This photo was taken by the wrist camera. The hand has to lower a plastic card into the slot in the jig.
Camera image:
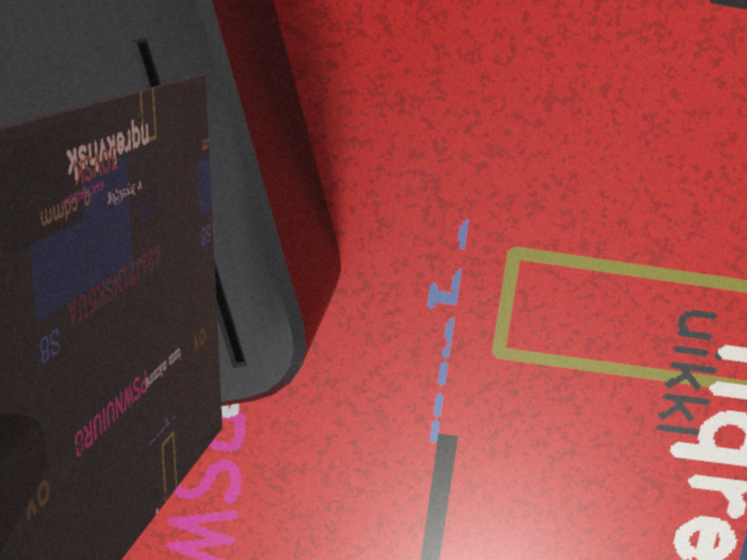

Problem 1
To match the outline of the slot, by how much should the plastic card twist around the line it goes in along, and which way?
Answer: Anticlockwise, 11°.

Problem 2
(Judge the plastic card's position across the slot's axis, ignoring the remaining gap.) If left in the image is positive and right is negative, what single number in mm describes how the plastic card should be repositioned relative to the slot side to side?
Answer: +6 mm

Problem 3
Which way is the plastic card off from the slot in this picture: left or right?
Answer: right

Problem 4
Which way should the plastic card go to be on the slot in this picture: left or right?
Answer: left

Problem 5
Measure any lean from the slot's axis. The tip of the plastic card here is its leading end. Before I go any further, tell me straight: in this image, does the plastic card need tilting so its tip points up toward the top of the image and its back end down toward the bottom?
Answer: Yes

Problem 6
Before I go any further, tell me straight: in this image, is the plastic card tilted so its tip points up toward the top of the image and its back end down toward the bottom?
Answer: No

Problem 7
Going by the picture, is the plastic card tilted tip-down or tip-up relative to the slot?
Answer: tip-down

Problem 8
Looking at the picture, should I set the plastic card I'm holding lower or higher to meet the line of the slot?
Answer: higher

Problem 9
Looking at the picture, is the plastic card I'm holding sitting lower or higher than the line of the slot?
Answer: lower
